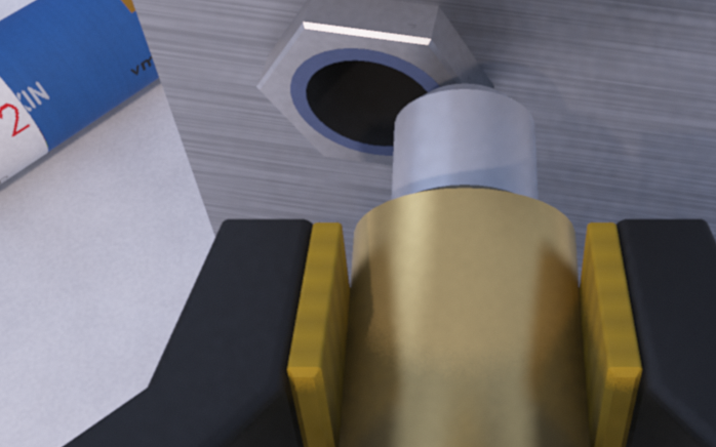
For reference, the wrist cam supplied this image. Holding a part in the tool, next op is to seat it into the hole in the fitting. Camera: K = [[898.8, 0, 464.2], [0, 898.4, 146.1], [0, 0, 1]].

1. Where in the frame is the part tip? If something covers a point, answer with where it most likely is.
(464, 111)

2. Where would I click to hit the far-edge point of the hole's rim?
(364, 143)

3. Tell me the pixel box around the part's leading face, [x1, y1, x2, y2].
[416, 83, 512, 136]

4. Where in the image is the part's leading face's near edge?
(474, 84)

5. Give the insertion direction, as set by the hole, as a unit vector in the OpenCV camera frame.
[0.14, -0.79, 0.60]

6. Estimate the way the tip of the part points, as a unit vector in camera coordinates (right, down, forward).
[0.00, -0.86, 0.51]

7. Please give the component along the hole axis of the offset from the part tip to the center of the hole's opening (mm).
3 mm

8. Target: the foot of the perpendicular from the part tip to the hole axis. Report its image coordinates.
(365, 124)

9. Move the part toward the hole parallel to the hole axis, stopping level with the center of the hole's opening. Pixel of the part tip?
(468, 91)

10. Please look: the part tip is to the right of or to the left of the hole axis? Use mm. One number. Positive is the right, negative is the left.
+9

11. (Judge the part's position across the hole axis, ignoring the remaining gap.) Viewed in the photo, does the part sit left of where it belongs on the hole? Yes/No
No

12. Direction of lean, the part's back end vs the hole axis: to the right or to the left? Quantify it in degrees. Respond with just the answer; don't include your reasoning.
Right, 9°

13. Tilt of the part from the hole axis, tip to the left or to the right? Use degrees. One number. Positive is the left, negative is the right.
+9

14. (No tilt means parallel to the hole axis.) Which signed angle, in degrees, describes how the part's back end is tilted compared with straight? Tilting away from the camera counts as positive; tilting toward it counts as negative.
+5°

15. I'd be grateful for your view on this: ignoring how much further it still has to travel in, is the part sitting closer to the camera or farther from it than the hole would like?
closer

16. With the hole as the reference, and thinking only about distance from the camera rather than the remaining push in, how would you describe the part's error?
Closer to the camera than the target
